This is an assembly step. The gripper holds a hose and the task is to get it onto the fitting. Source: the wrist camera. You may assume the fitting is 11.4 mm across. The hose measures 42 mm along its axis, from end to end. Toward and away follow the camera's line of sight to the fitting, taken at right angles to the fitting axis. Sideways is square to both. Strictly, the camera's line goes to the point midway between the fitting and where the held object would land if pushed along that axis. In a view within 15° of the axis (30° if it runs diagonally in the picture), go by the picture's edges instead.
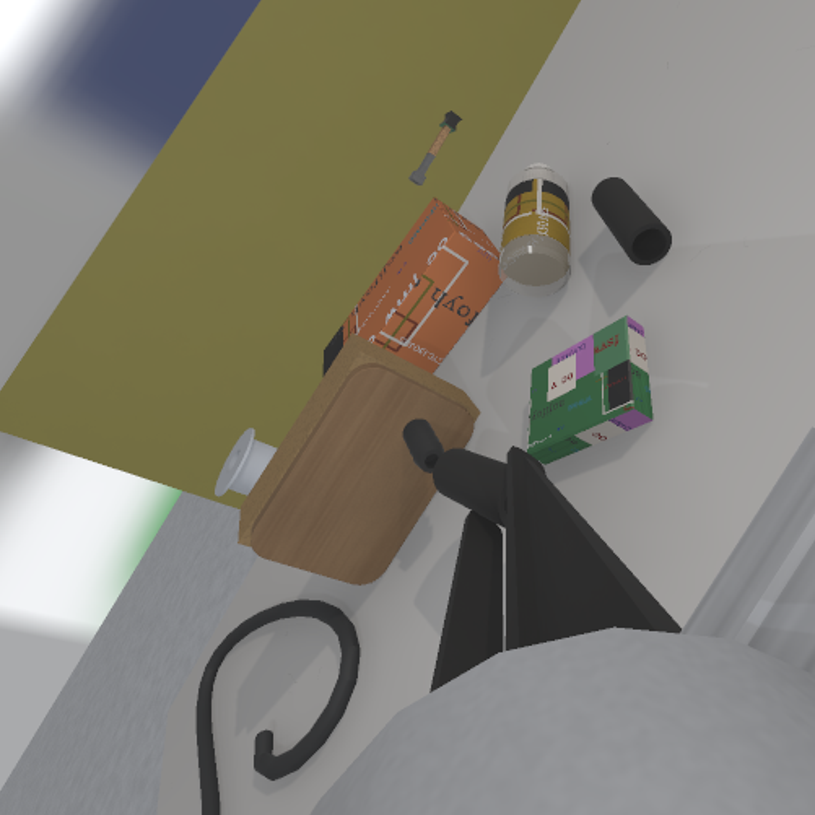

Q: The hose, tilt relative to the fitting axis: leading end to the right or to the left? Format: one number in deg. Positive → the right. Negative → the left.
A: -16
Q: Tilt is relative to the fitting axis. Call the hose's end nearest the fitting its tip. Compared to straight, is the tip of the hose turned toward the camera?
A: No
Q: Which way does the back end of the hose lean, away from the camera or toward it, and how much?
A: Toward the camera, 13 degrees.
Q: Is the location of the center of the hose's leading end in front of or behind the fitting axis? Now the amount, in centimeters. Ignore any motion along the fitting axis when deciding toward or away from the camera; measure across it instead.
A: in front, 0.26 cm
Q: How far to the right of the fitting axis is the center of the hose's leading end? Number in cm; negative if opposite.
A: 0.47
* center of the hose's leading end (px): x=454, y=472
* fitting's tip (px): x=432, y=461
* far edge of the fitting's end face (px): x=437, y=470
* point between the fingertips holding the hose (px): x=504, y=487
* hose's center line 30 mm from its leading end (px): x=501, y=492
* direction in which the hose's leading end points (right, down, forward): [-0.51, 0.08, 0.86]
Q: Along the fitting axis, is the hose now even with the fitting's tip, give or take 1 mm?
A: no
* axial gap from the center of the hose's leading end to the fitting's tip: 1.58 cm
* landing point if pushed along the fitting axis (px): x=441, y=448
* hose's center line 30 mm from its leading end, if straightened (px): x=487, y=529
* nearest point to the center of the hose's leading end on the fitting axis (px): x=445, y=486
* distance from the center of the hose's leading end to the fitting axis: 0.54 cm
